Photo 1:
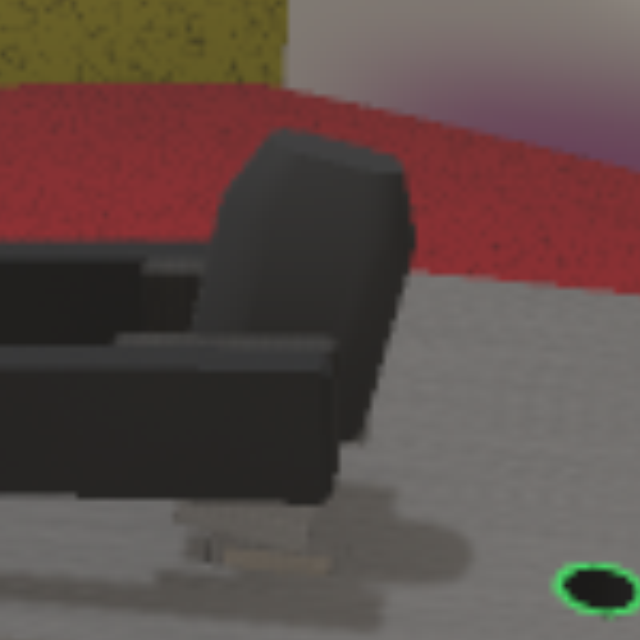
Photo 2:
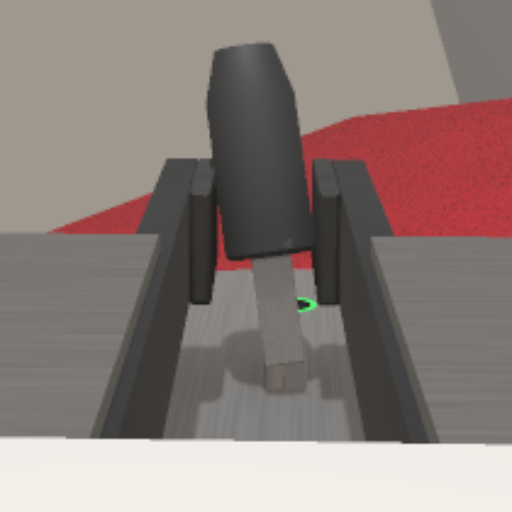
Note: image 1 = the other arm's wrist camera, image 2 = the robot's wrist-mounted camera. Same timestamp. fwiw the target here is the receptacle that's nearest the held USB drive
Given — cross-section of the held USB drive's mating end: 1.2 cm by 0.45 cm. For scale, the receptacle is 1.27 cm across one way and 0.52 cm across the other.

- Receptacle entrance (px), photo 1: [275, 554]
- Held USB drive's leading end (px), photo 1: [239, 529]
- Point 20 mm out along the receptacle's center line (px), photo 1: [281, 359]
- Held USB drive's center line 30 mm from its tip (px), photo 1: [319, 220]
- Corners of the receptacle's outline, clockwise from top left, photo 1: [211, 532], [348, 546], [342, 577], [201, 563]
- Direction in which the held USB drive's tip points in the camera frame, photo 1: [-0.22, 0.80, 0.56]
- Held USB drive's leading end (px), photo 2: [285, 359]
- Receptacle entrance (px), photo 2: [285, 370]
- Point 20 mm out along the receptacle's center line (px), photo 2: [280, 203]
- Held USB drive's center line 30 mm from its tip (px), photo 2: [251, 102]
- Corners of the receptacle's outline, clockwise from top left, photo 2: [264, 354], [306, 354], [307, 388], [261, 388]
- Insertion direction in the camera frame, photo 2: [0.03, 1.00, 0.07]
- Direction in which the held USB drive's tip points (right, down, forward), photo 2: [0.13, 0.98, -0.13]
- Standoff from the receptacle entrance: 2 mm
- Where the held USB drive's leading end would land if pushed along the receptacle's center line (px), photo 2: [286, 379]
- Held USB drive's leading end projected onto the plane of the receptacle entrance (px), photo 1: [239, 552]

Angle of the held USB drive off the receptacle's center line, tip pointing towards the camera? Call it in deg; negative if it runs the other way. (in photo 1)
5.1

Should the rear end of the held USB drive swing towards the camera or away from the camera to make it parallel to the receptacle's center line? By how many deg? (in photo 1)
Towards, 5.1°

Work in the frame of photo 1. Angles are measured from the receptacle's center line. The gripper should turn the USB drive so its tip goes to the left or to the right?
So the tip goes to the right.

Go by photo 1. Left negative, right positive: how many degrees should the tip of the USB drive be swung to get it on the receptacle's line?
11.6°

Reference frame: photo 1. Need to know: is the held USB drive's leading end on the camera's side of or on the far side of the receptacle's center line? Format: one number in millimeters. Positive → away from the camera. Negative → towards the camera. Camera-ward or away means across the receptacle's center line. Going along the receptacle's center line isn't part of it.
0

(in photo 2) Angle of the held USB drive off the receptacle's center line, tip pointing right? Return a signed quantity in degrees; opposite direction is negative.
6.3

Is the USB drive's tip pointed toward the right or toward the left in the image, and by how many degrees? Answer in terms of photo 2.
Toward the right, 6.3°
